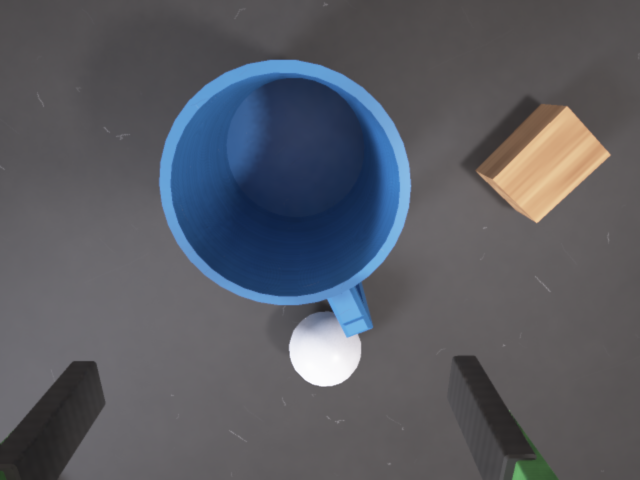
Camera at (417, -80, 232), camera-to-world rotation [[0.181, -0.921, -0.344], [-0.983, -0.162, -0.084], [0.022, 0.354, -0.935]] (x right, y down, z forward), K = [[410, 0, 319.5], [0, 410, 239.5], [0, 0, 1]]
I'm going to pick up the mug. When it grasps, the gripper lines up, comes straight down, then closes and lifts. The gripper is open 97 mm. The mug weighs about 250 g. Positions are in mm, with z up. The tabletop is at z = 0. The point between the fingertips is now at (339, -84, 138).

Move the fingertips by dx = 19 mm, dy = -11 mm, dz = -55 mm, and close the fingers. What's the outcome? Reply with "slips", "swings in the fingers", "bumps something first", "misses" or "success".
success

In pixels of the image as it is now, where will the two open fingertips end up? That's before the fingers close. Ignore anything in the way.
(197, 250) and (444, 248)
